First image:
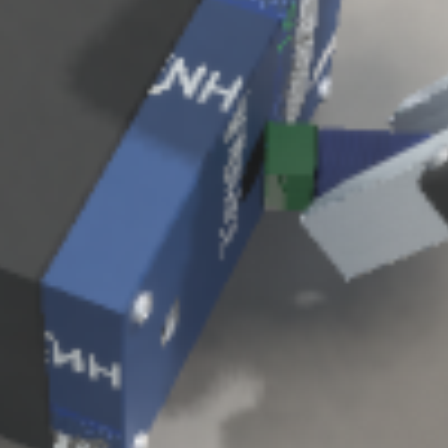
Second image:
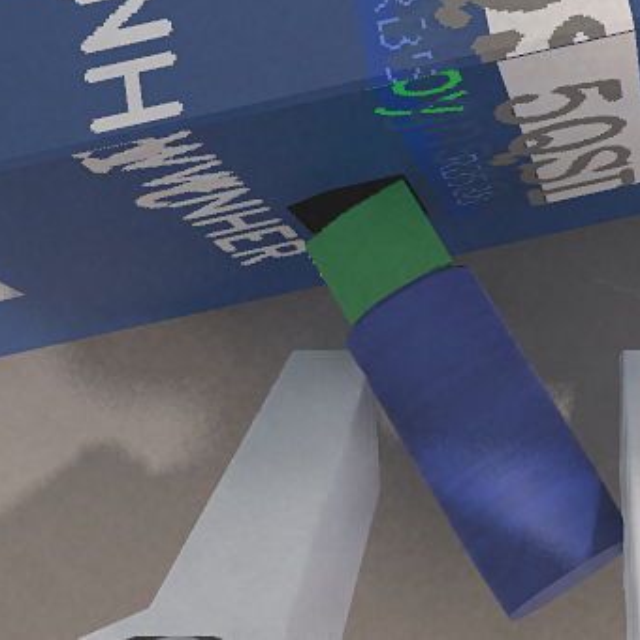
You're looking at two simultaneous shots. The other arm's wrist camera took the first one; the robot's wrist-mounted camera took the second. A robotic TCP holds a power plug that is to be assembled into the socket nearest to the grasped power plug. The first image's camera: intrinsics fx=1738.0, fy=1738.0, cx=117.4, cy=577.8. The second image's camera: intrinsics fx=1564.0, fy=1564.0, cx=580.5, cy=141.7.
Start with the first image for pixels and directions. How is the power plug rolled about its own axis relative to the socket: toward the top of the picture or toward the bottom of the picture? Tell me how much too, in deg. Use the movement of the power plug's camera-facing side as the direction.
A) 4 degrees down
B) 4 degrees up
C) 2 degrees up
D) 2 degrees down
B
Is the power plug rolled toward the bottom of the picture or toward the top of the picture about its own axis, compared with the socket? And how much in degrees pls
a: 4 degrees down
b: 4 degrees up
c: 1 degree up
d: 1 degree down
b
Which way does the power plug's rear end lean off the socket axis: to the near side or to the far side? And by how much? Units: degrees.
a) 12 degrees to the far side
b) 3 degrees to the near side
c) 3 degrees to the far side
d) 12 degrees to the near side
a
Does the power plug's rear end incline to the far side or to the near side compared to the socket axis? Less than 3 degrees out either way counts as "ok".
Far side
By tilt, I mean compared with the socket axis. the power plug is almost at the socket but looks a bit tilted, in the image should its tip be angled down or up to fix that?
its tip should be angled up.
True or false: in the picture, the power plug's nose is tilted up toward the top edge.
False
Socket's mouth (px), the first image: [253, 165]
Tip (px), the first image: [264, 169]
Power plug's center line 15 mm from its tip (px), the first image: [346, 173]
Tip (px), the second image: [361, 228]
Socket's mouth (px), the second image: [358, 207]
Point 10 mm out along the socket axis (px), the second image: [375, 310]
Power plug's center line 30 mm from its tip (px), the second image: [529, 508]
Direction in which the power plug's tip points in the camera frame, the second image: [-0.53, -0.79, 0.30]
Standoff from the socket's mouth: 2.1 mm
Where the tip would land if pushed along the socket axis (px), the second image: [357, 207]
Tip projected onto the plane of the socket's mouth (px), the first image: [253, 165]
